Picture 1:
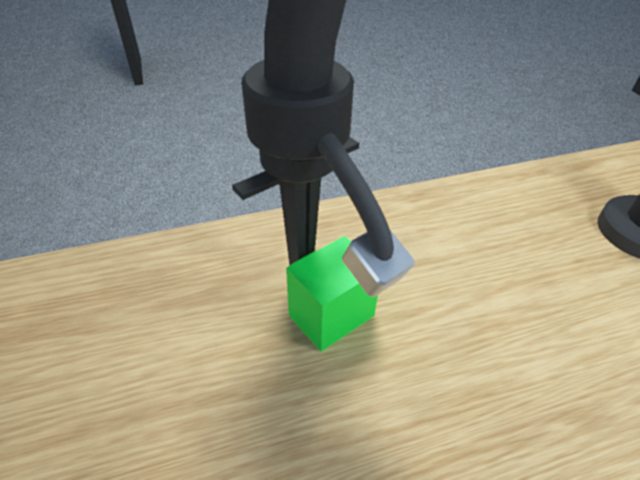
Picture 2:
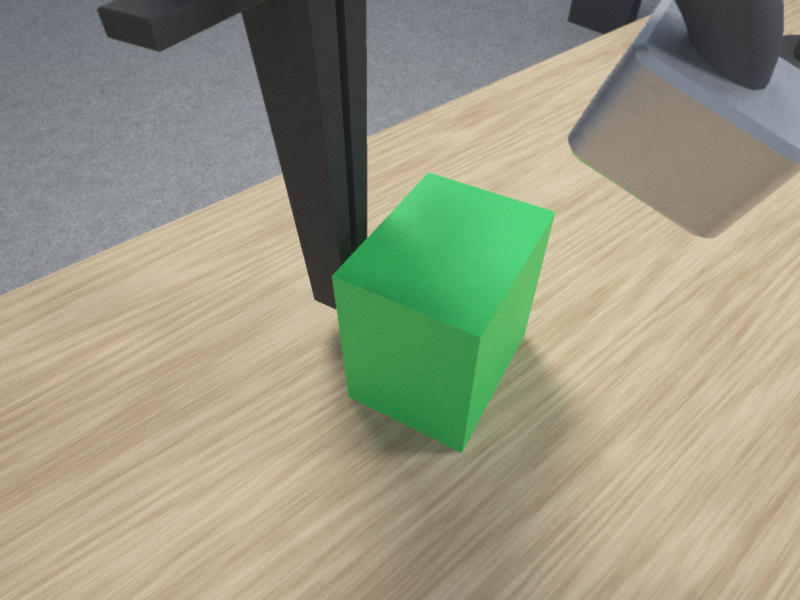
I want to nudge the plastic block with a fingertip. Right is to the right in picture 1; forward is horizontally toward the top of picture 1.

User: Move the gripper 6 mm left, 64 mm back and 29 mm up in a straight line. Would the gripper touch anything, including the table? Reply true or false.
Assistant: true
